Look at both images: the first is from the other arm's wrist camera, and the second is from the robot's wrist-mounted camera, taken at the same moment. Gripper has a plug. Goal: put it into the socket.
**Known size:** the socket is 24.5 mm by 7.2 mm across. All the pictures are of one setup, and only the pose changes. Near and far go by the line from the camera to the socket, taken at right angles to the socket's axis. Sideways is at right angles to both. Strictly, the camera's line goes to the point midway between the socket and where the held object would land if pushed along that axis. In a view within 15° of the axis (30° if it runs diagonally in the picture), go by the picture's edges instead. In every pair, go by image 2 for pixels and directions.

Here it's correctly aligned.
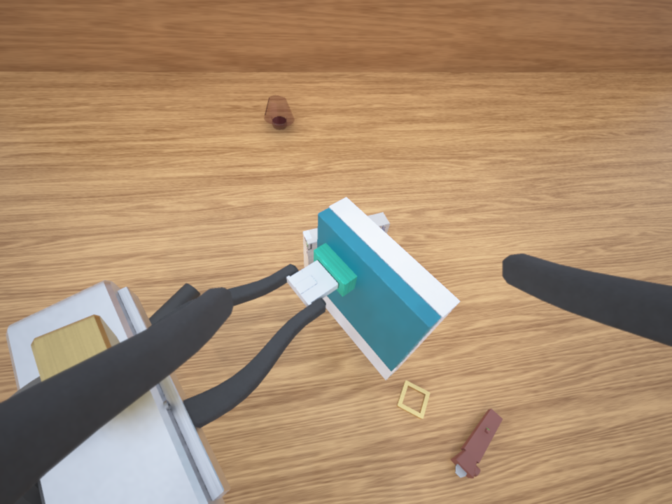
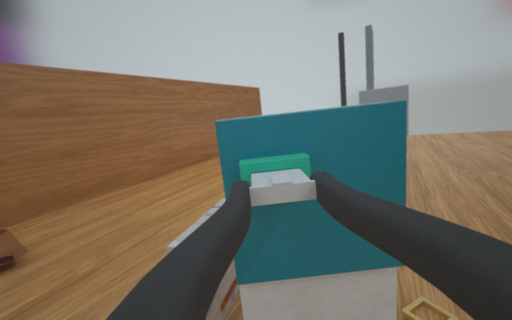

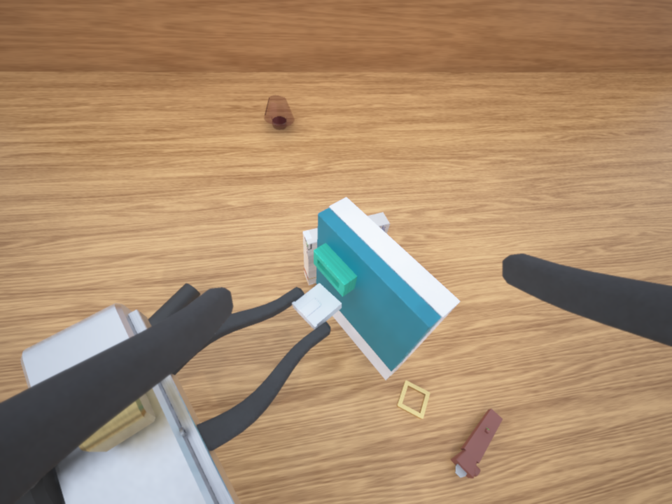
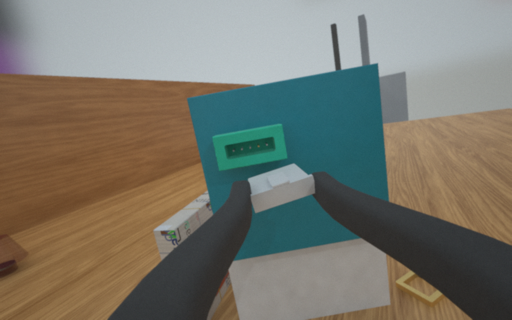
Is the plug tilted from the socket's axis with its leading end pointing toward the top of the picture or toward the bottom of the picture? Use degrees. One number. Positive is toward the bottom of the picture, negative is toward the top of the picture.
-1.1
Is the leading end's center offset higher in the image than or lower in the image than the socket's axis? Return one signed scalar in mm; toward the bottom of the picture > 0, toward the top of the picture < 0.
14
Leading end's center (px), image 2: [273, 177]
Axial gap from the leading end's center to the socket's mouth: 3 mm

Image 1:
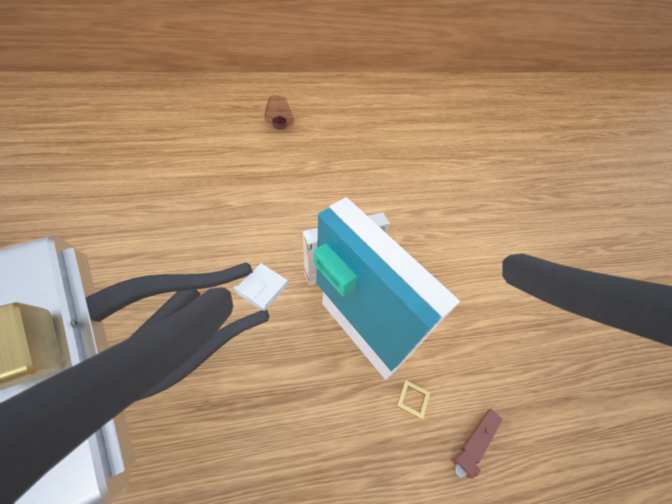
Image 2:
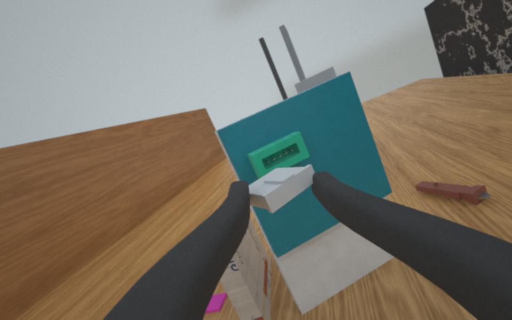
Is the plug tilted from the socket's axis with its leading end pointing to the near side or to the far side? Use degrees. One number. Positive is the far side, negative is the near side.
-11.7
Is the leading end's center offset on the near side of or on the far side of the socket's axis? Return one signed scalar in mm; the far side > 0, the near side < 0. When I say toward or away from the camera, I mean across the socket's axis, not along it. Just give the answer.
-14
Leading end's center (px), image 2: [261, 185]
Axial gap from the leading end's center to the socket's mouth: 29 mm

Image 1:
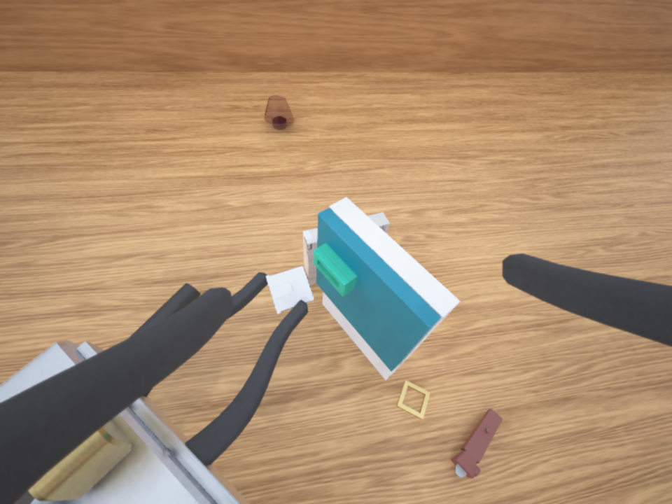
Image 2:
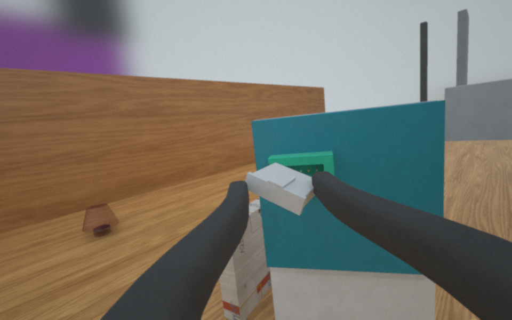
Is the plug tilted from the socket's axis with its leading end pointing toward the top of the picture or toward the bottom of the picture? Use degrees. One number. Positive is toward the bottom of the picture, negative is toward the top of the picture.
-1.9
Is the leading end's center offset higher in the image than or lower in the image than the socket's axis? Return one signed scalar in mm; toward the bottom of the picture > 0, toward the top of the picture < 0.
-1
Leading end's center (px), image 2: [295, 177]
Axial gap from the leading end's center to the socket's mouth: 16 mm

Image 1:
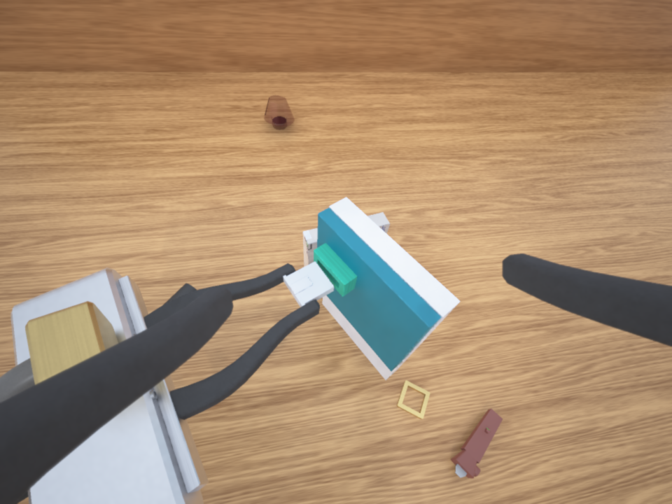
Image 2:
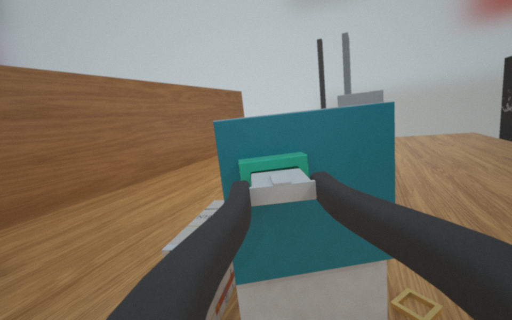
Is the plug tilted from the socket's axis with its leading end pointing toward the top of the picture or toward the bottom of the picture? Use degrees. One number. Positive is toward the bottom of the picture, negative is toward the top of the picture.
-0.9
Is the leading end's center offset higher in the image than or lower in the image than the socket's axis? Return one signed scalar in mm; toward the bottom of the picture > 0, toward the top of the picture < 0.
0
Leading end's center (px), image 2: [276, 177]
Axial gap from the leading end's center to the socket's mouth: 3 mm

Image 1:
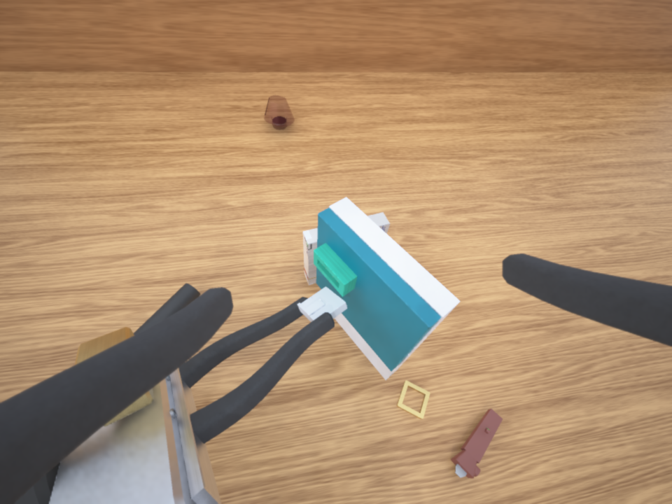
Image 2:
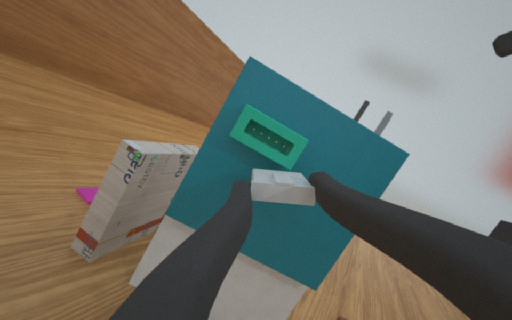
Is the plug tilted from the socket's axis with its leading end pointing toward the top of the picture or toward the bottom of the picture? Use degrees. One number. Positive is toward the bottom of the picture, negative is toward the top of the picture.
-0.6
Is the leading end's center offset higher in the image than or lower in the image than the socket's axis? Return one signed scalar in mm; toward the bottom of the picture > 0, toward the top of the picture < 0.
19
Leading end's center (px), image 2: [276, 177]
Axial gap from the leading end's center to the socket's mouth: 1 mm
